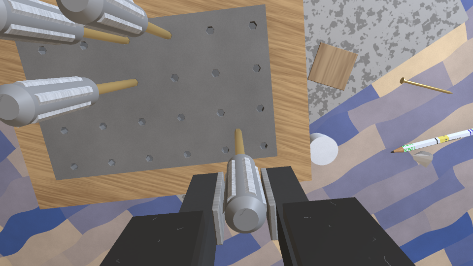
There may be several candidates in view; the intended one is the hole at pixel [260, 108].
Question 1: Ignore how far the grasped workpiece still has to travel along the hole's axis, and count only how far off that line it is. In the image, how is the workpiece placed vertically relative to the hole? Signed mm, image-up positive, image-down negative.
-18.2 mm
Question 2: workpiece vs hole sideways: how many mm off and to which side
17.1 mm, left
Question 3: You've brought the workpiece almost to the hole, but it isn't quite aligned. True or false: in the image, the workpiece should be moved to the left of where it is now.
False
